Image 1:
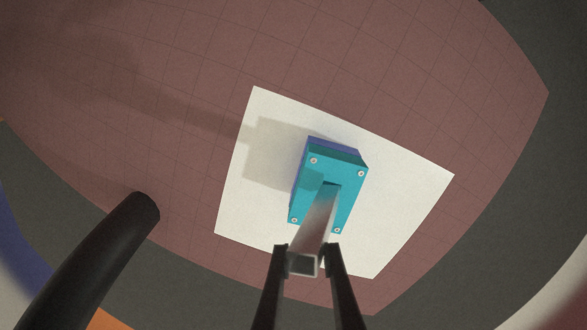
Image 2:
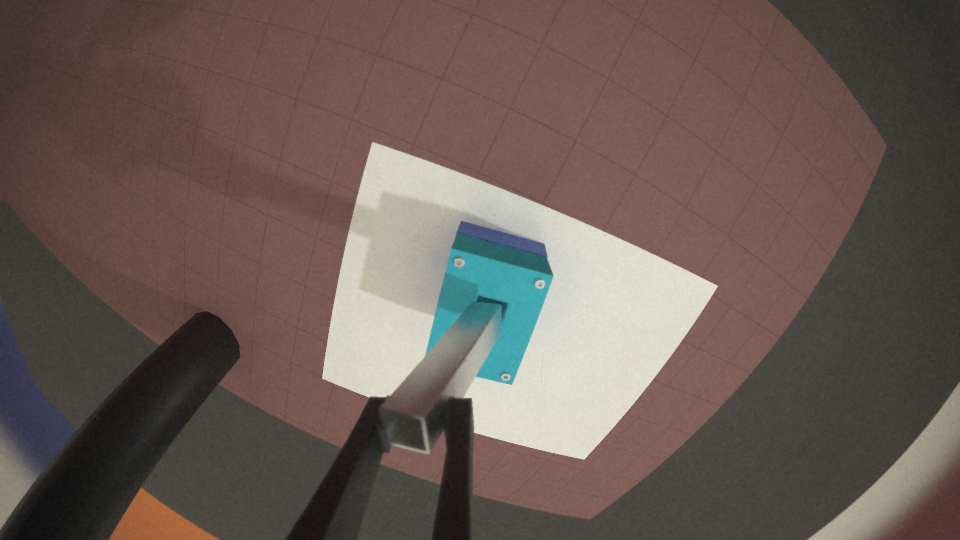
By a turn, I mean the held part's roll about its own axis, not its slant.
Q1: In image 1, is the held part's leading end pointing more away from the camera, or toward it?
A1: Away
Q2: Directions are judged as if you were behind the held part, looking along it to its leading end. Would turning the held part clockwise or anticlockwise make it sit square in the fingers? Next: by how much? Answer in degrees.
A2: 1° anticlockwise
